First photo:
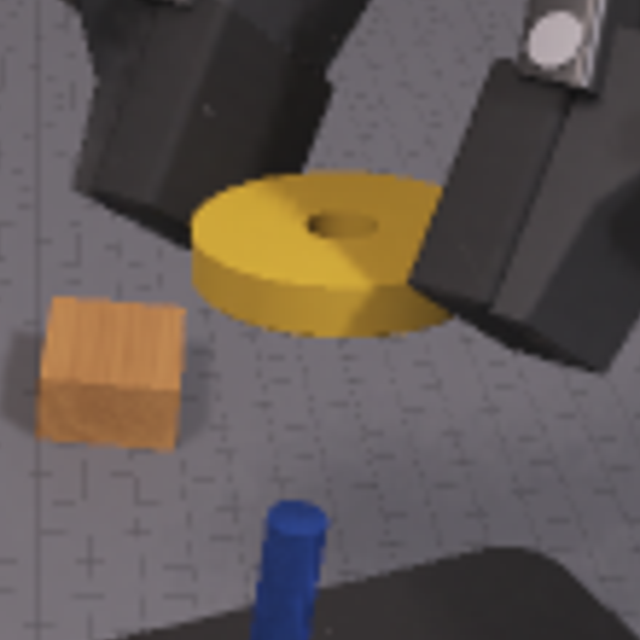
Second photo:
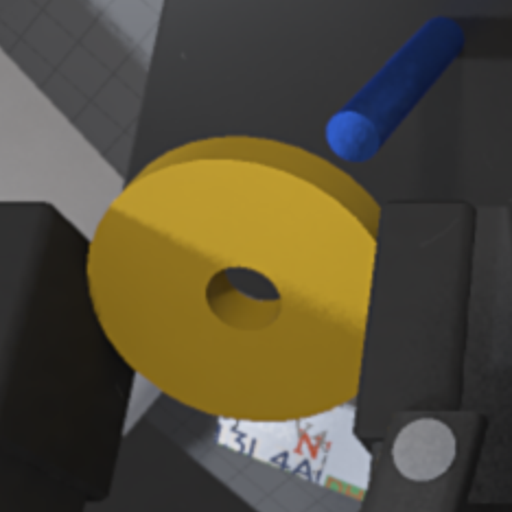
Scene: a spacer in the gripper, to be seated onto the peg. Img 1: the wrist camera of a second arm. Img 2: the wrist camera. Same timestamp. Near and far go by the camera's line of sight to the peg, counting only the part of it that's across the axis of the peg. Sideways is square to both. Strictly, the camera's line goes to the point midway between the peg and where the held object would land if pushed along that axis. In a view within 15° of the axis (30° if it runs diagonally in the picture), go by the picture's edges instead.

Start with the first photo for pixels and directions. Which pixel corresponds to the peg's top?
[297, 518]
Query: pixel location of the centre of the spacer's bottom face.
[339, 276]
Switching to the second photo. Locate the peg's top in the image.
[352, 137]
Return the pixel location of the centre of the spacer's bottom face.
[261, 270]
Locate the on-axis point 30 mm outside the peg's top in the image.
[229, 272]
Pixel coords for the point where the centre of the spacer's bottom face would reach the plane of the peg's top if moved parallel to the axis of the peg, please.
[361, 154]
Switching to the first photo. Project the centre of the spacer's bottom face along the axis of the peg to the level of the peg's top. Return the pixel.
[304, 506]
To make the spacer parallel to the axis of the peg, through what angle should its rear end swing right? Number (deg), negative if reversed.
6.2
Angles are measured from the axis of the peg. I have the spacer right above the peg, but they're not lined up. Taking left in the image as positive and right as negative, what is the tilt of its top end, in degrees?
6.2°
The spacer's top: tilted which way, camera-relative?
Away from the camera.
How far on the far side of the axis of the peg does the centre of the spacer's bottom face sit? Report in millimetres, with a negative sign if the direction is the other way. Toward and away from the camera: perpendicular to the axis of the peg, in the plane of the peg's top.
2
